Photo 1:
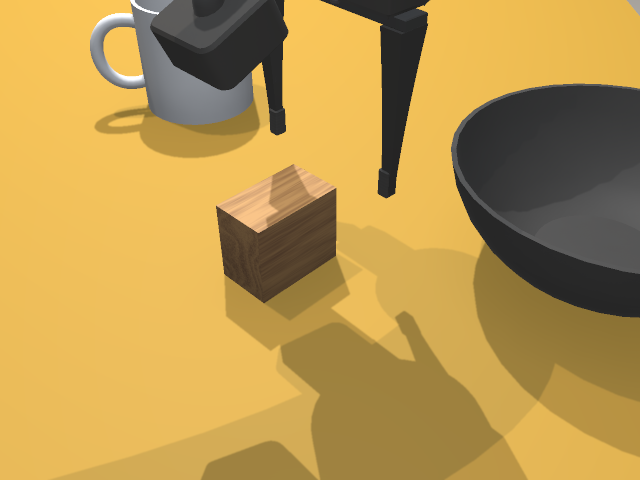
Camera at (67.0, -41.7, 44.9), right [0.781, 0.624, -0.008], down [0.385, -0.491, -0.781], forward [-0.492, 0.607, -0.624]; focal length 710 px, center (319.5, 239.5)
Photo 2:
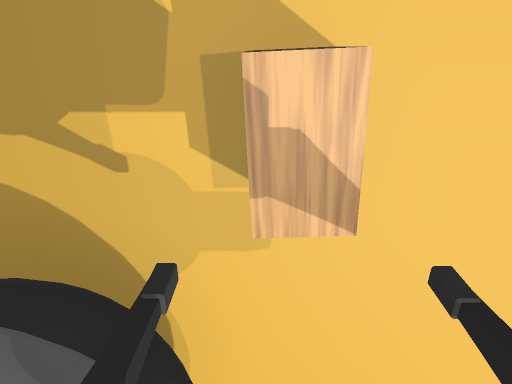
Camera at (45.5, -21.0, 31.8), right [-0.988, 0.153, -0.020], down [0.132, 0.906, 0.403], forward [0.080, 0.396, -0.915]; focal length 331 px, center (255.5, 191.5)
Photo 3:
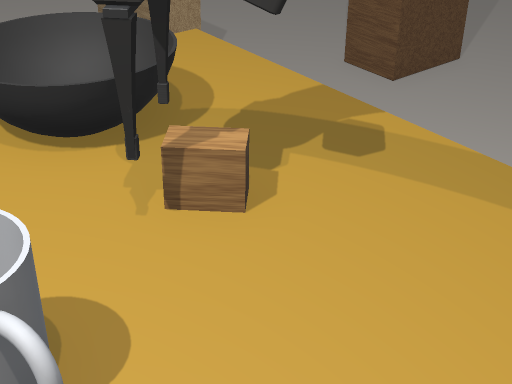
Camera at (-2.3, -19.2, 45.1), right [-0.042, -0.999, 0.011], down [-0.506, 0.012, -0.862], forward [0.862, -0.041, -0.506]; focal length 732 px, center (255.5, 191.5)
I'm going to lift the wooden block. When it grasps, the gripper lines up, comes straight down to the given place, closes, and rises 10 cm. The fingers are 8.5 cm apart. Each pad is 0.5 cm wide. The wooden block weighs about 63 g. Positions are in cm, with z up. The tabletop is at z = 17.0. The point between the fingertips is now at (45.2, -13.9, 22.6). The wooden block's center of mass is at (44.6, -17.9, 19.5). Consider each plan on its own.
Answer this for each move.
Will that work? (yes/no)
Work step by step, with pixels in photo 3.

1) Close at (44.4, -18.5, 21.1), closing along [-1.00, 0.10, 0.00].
Open fingertips: (209, 180) and (221, 126)
Their height above the table: 4.1 cm
Way in: clear.
The fingers overlap it by 1.0 cm from their tips.
Width at the pads: 3.5 cm
Once gripped, the pads press on it head-on.
Weight: about 63 g
Center of mass: (207, 168), 0.7 cm horizontally from the middle of where it's gripped
The pads can hold that.
Answer: yes

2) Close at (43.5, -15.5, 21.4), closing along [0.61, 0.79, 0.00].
Open fingertips: (128, 137) and (220, 171)
Their height above the table: 4.4 cm
Way in: clear.
The fingers overlap it by 0.7 cm from their tips.
They meet a corner or a slope.
That's too steep for friction to hold.
Answer: no

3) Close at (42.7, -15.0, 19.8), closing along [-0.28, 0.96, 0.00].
Open fingertips: (104, 188) and (223, 170)
Their height above the table: 2.8 cm
Way in: a finger hits the wooden block at (230, 140).
Answer: no

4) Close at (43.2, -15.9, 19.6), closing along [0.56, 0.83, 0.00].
Open fingertips: (132, 162) and (228, 194)
Their height above the table: 2.6 cm
Way in: clear.
The fingers overlap it by 2.5 cm from their tips.
They meet a corner or a slope.
That's too steep for friction to hold.
Answer: no

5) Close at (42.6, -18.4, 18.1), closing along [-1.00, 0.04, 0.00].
Open fingertips: (210, 233) and (216, 171)
Their height above the table: 1.1 cm
Way in: clear.
The fingers overlap it by 4.0 cm from their tips.
Width at the pads: 3.6 cm
Once gripped, the pads press on it about 5° from head-on.
Weight: about 63 g
Center of mass: (207, 168), 0.6 cm horizontally from the middle of where it's gripped
The pads can hold that.
Answer: yes
